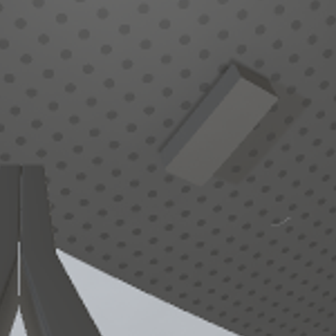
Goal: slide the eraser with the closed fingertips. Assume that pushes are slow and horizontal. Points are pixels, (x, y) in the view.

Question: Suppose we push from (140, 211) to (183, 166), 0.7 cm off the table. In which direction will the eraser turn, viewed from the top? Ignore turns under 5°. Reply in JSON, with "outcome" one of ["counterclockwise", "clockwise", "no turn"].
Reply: {"outcome": "no turn"}
